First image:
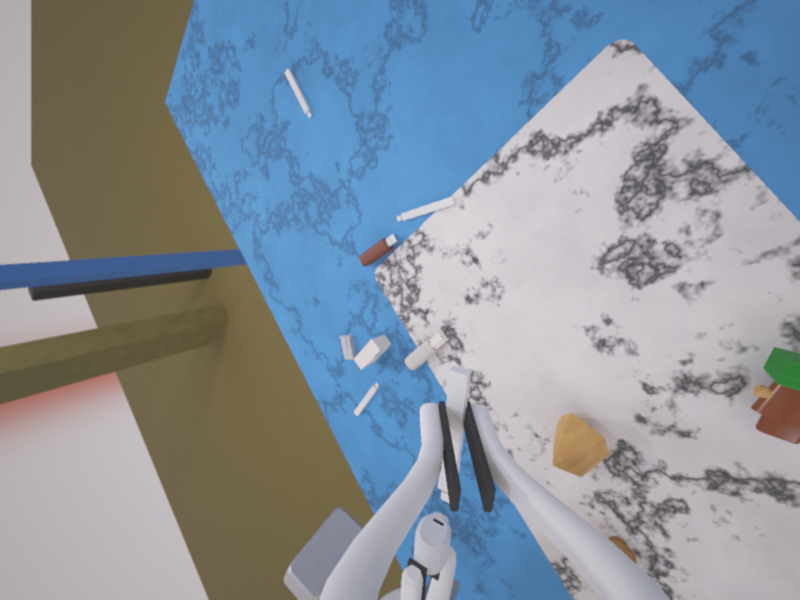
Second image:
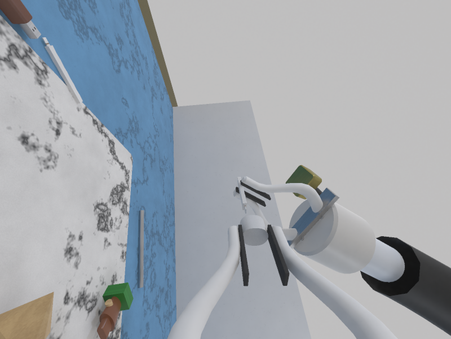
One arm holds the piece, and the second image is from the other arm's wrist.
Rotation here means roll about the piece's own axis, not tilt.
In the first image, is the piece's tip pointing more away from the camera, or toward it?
Away
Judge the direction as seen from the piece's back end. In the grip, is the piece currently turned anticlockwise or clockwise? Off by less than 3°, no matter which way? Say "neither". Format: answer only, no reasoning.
Clockwise
